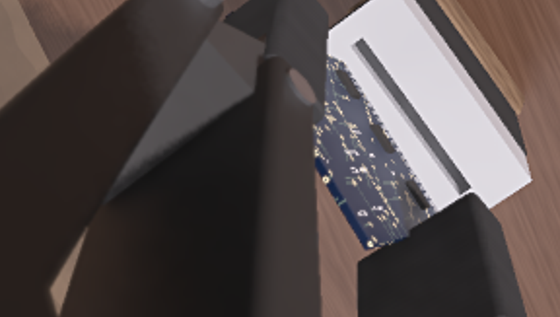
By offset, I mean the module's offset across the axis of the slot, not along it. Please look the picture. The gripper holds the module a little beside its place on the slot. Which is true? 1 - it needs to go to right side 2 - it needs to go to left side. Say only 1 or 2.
1

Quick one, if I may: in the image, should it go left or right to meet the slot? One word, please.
right

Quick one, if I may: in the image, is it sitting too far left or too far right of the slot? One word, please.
left

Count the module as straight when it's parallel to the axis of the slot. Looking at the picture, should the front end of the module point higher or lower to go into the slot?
higher

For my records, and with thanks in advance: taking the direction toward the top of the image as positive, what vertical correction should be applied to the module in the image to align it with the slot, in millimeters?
+2 mm

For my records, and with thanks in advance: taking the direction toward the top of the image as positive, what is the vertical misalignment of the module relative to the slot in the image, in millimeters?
-2 mm

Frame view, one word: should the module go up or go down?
up

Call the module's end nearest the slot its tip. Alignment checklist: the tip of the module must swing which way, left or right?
left

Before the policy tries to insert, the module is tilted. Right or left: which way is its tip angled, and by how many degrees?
Right, 10.4 degrees
